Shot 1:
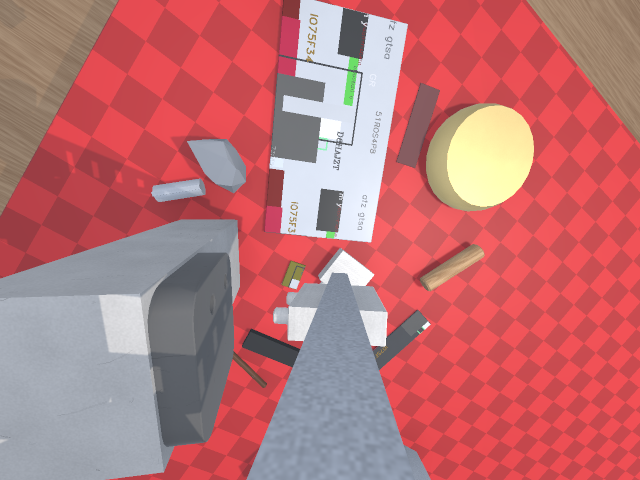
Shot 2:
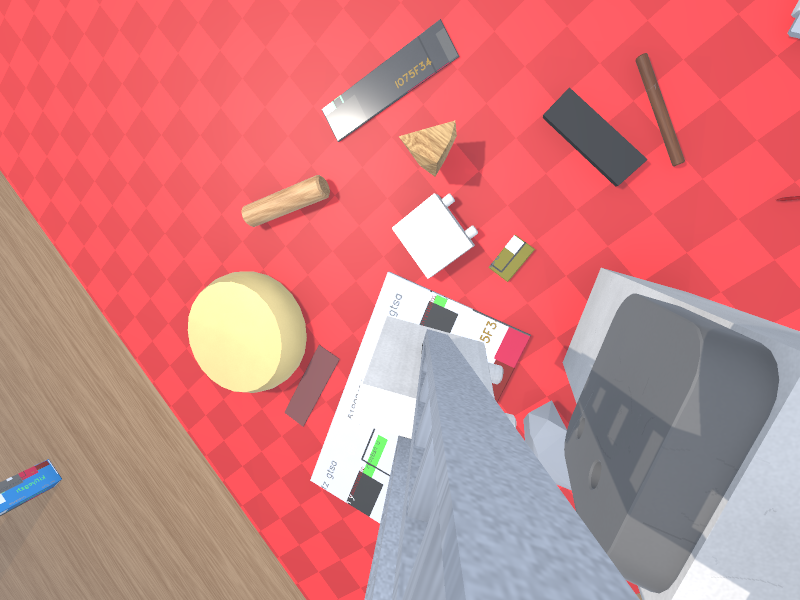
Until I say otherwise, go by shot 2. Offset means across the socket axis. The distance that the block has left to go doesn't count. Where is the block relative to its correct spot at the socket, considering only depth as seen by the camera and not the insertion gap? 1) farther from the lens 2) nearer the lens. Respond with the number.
2
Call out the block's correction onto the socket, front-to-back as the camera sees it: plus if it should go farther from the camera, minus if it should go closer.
+5.3 mm
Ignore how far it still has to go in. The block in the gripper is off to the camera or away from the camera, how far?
To the camera, 5.3 mm.
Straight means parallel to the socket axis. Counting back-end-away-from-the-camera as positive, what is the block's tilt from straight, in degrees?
-12 degrees
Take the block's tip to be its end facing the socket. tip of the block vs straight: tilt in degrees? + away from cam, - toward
+12°
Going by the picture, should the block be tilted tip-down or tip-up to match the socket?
tip-down
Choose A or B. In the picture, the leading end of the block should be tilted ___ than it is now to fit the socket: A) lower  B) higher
A
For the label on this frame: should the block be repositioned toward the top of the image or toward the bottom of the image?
Bottom
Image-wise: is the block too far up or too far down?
Too far up
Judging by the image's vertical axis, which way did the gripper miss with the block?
Up
